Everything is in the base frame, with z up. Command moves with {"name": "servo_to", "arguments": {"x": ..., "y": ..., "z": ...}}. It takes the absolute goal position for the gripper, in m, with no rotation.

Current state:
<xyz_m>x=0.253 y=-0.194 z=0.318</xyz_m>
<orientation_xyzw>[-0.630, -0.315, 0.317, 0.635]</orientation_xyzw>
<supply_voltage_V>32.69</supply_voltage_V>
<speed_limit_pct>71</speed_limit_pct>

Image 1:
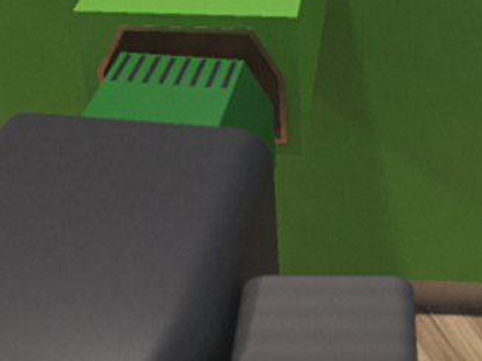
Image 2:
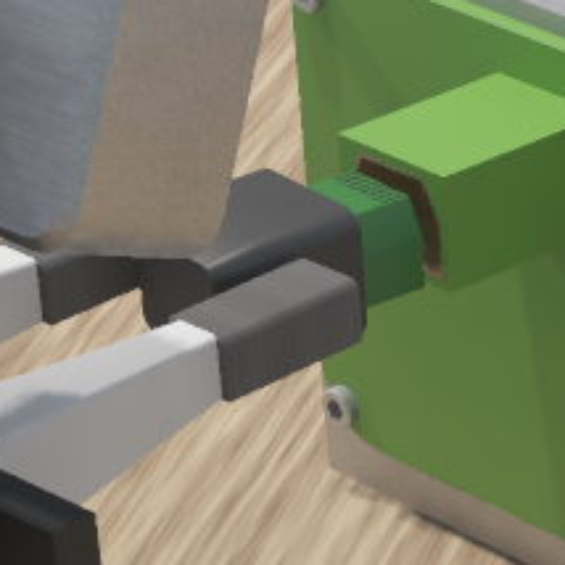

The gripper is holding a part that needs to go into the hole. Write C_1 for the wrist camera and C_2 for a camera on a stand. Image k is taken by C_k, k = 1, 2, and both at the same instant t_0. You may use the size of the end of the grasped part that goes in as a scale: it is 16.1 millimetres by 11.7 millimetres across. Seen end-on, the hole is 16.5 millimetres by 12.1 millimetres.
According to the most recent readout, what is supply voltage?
32.69 V
